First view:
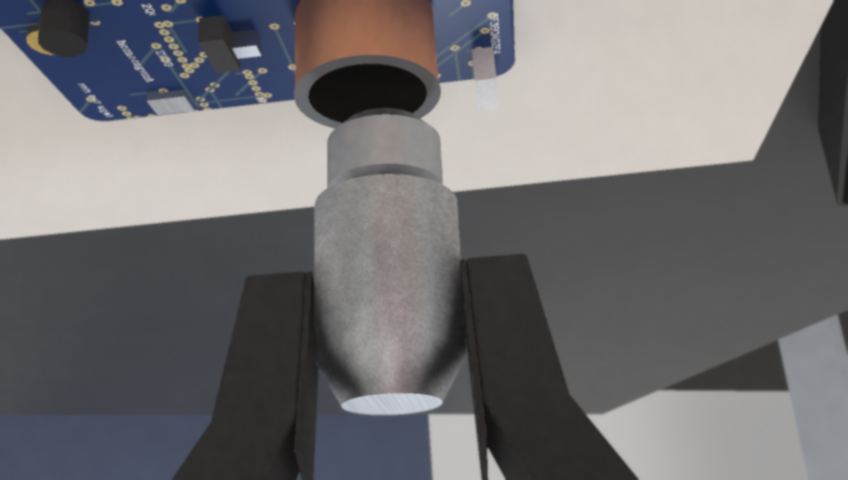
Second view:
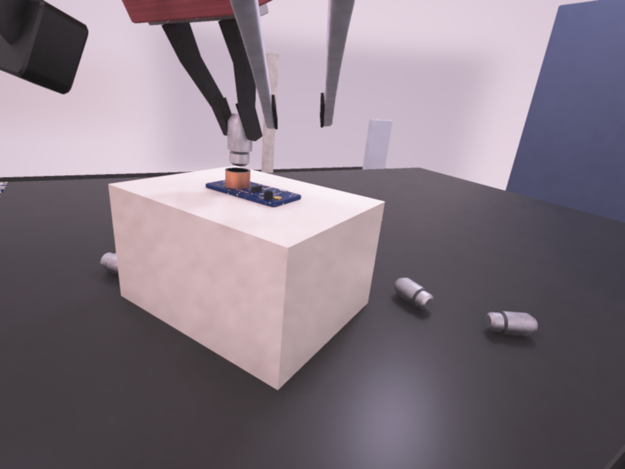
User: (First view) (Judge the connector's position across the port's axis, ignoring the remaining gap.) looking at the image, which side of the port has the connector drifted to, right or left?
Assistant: right
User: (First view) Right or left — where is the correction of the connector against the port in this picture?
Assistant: Left
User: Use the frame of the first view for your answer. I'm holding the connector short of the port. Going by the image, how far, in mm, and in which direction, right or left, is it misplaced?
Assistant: 2.3 mm, right
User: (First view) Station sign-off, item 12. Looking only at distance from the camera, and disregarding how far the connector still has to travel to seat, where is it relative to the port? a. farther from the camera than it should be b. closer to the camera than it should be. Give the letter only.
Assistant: a
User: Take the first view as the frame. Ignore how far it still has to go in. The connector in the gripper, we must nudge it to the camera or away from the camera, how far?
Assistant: To the camera, 3.3 mm.
